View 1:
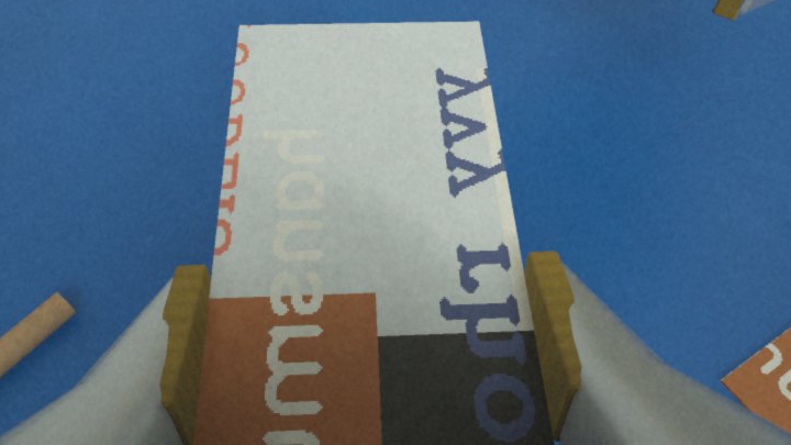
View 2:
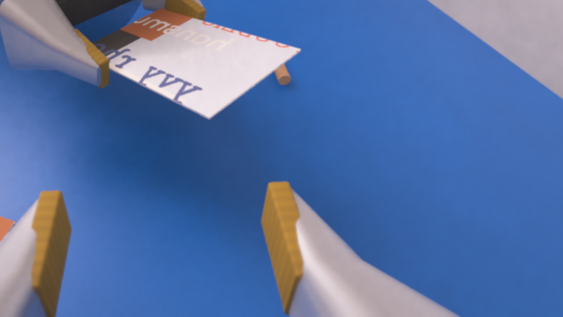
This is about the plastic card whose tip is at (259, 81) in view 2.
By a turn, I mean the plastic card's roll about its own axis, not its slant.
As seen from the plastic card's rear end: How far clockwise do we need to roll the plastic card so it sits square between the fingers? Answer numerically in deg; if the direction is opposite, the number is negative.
-1.2
